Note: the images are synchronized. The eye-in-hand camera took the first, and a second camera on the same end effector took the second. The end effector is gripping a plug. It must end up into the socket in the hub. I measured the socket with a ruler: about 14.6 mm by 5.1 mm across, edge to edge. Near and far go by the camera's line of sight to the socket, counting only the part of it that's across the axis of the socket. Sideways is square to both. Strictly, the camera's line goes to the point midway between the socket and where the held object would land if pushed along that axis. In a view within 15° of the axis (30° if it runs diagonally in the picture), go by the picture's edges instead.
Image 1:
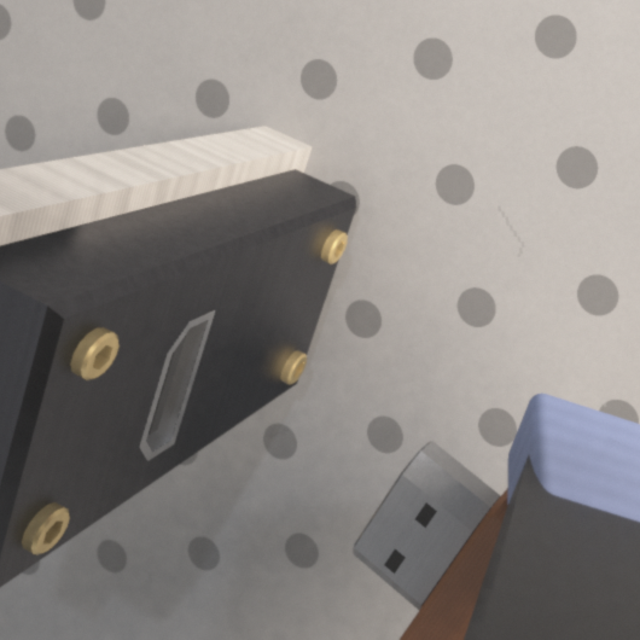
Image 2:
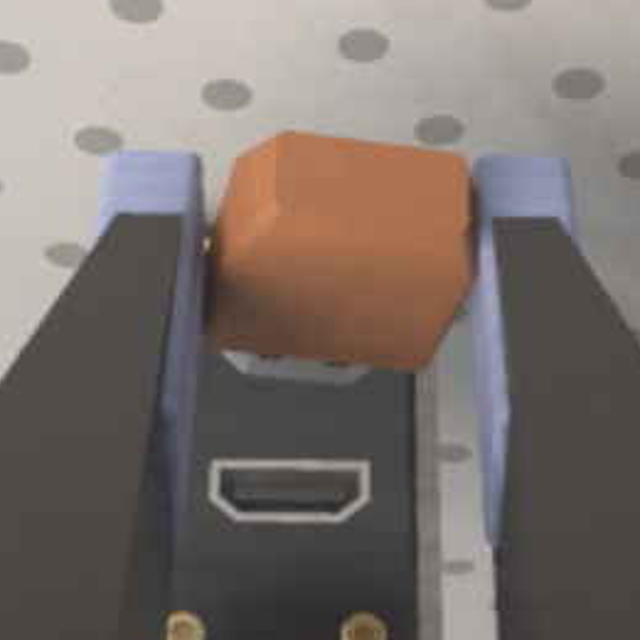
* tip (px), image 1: (386, 500)
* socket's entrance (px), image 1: (174, 389)
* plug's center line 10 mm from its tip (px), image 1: (465, 565)
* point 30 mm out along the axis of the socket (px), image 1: (432, 522)
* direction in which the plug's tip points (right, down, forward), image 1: [-0.80, -0.57, 0.20]
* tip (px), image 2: (296, 358)
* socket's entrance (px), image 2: (289, 490)
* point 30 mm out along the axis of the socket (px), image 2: (285, 339)
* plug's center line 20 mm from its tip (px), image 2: (341, 254)
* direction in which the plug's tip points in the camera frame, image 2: [-0.22, 0.53, 0.82]
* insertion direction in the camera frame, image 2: [-0.02, 0.59, 0.81]
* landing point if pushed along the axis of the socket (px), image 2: (298, 480)
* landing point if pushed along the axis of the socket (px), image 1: (178, 392)
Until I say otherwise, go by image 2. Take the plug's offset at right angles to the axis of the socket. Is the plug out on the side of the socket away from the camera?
Yes
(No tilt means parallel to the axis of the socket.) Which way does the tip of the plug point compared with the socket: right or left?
Left
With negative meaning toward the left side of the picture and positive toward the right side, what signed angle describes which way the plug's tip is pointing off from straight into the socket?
-11°
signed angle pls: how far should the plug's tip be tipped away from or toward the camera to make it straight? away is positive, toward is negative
-4°
